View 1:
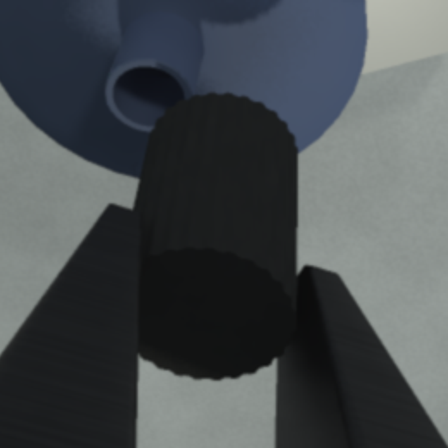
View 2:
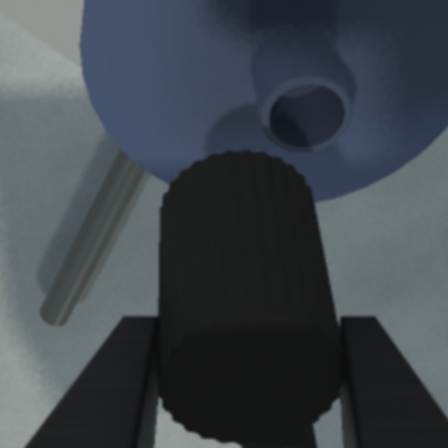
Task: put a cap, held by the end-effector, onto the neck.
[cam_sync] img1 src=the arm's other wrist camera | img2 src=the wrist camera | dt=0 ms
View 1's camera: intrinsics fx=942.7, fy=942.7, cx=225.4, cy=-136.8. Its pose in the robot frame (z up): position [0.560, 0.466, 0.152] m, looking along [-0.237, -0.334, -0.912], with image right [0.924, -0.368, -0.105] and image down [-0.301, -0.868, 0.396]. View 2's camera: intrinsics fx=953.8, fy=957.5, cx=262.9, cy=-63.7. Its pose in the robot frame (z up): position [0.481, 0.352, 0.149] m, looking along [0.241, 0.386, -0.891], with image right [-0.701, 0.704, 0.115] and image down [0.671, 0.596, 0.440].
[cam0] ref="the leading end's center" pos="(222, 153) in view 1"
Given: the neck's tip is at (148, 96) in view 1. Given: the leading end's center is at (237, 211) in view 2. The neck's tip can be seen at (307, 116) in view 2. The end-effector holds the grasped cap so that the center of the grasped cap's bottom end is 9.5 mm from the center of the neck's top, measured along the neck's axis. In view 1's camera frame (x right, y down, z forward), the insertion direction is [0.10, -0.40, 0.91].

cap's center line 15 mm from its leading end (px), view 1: (209, 265)
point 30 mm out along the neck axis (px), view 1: (87, 307)
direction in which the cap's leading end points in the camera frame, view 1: [0.08, -0.41, 0.91]
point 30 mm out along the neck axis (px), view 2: (362, 332)
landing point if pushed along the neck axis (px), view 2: (229, 153)
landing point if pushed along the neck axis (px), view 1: (231, 98)
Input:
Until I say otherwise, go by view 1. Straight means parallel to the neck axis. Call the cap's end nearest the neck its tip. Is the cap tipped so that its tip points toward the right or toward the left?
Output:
Its tip points toward the left.
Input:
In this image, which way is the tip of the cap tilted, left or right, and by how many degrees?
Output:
Left, 2 degrees
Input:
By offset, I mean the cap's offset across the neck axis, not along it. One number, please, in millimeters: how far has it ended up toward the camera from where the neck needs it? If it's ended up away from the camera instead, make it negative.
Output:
+2.5 mm
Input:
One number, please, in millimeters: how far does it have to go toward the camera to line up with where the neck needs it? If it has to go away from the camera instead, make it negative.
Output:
-2.5 mm
